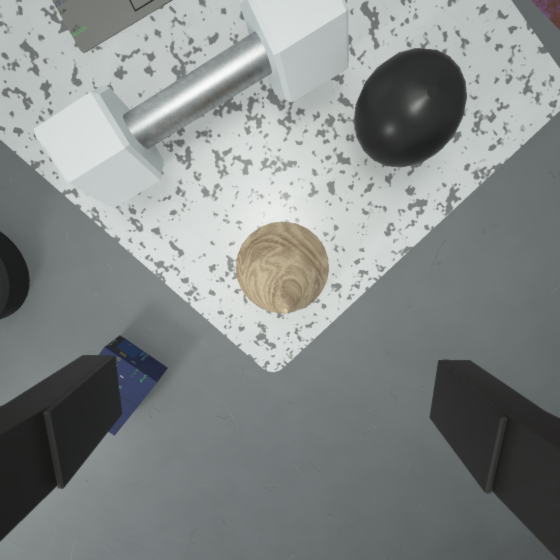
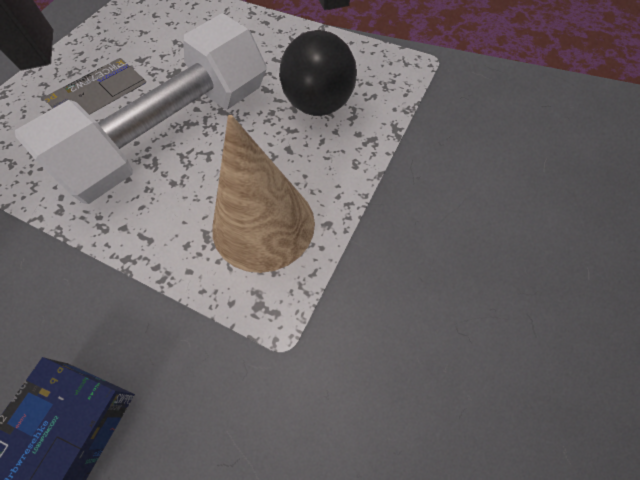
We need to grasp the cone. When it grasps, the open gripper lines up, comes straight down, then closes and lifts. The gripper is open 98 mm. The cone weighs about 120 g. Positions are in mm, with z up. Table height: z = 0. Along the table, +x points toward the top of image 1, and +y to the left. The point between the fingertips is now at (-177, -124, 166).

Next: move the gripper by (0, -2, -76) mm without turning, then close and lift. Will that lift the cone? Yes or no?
Yes

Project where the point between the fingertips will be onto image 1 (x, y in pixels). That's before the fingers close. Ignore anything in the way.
(281, 309)

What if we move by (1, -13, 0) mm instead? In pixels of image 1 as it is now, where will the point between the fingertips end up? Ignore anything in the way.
(318, 385)

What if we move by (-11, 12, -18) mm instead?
(245, 384)

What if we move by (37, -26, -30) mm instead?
(343, 256)

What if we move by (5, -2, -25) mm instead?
(283, 338)

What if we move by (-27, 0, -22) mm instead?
(277, 415)

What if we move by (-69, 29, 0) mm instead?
(198, 556)

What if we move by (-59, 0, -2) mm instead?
(277, 530)
